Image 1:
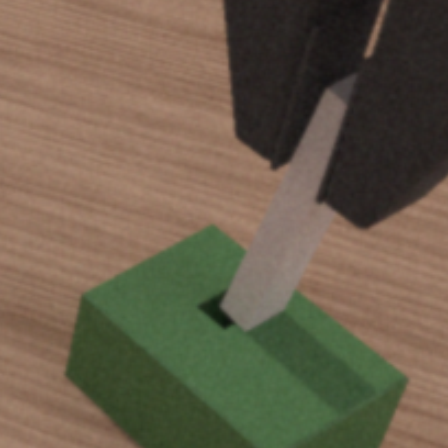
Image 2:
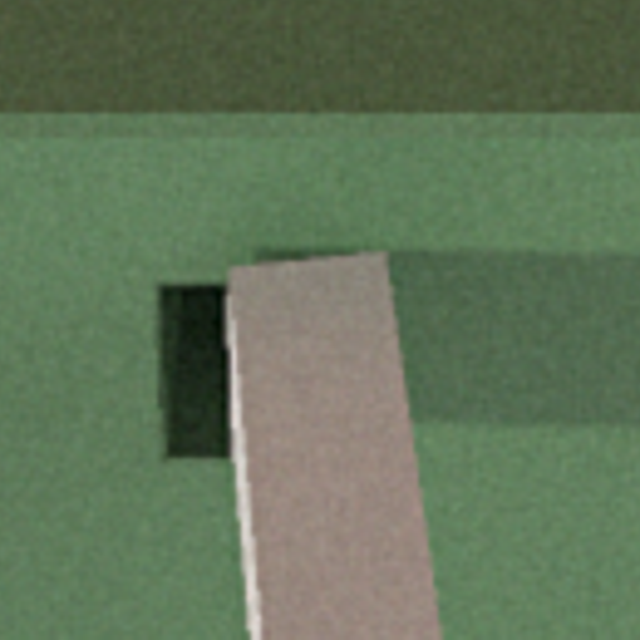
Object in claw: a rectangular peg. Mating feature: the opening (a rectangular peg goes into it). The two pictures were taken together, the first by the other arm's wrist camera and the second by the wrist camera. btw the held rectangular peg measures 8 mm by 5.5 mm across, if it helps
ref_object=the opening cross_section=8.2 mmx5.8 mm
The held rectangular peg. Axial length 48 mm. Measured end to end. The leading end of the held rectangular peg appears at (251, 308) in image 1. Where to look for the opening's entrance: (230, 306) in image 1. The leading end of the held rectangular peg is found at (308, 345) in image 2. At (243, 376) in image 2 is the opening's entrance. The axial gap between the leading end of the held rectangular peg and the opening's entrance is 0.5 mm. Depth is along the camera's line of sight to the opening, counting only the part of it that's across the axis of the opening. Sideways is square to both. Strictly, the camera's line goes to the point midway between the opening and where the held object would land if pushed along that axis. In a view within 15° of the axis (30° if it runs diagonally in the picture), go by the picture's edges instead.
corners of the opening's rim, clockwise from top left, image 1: (197, 306), (235, 284), (263, 306), (224, 329)
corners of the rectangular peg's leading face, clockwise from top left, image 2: (227, 267), (385, 251), (386, 422), (232, 438)
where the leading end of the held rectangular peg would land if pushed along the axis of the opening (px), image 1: (251, 310)
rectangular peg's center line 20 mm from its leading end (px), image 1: (294, 225)
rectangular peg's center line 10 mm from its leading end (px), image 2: (336, 584)
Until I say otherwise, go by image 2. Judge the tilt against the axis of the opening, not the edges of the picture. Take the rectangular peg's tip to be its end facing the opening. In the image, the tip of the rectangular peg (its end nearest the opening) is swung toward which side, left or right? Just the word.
left
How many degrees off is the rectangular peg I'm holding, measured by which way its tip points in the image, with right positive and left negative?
-7°
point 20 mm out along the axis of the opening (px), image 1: (258, 213)
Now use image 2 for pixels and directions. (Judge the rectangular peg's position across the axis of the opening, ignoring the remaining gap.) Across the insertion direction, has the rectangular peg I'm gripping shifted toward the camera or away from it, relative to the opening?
It has shifted toward the camera.
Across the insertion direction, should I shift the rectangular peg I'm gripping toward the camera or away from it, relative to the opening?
I should shift it away from the camera.
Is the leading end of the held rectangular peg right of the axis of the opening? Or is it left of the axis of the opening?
right
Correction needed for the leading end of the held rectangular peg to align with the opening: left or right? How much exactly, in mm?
2.2 mm left
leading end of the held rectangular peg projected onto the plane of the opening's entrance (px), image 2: (309, 334)
